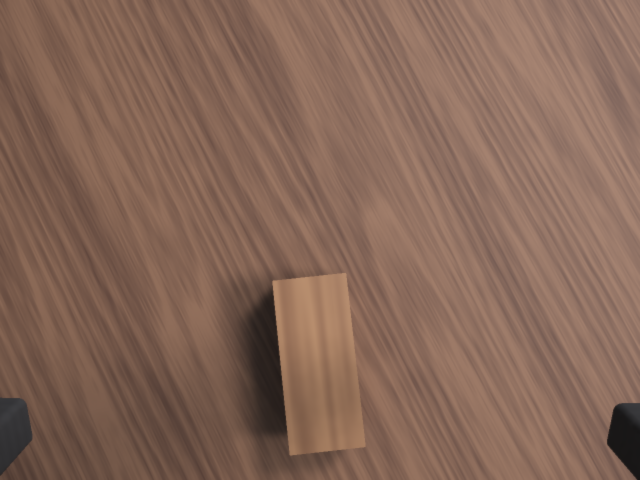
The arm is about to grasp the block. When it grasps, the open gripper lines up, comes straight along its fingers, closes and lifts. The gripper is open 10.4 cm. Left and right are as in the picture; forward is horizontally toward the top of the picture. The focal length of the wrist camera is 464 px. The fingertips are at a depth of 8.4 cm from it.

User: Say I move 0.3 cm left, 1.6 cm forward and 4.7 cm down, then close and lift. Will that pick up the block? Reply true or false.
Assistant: true
